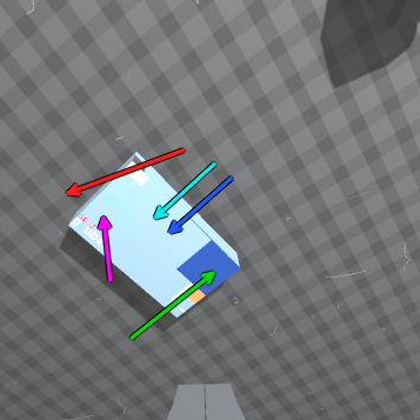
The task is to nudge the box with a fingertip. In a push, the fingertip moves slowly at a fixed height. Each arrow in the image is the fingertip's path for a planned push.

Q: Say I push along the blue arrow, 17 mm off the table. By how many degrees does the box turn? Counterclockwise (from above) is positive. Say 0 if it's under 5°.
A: 0
